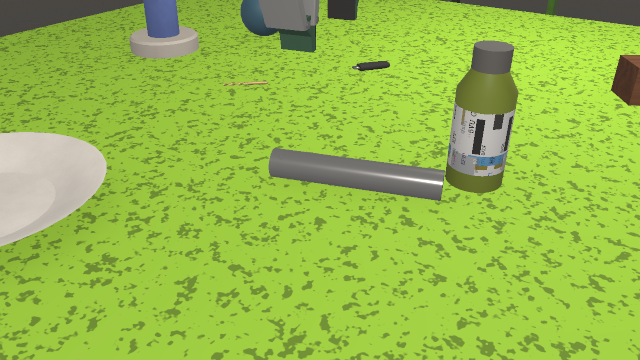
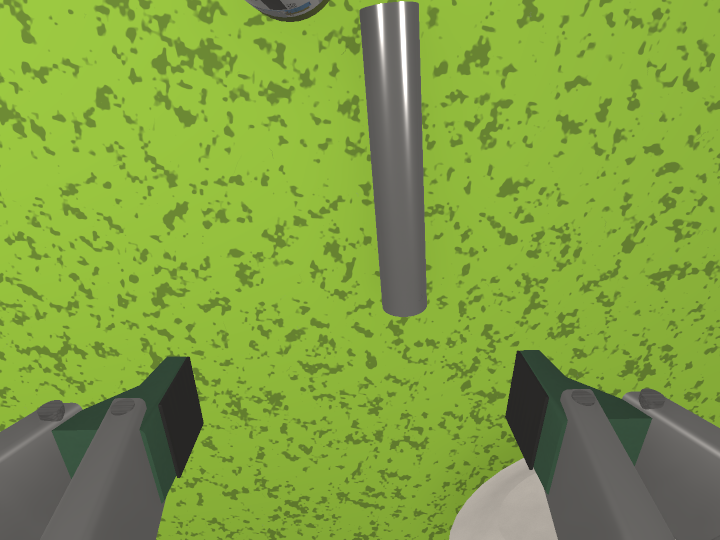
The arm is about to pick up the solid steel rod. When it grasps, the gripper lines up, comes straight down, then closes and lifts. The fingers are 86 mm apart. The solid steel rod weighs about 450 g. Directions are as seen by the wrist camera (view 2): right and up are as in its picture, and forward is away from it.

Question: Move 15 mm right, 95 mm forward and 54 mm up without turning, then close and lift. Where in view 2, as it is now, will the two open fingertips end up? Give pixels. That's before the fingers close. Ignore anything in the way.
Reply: (301, 228) and (472, 226)

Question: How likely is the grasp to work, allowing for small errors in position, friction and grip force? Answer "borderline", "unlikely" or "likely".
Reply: likely

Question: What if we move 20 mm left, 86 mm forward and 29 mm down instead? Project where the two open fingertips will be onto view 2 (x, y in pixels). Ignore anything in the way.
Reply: (225, 400) and (404, 396)

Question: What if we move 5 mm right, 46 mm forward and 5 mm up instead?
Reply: (257, 342) and (481, 338)

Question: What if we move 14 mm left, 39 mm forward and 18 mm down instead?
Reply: (199, 410) and (433, 405)

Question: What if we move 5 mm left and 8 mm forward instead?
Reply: (190, 382) and (482, 377)

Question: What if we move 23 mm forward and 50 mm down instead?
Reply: (225, 523) and (485, 517)

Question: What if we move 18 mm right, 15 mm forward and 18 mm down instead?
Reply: (274, 433) and (549, 427)

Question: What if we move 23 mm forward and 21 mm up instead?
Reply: (223, 306) and (484, 301)
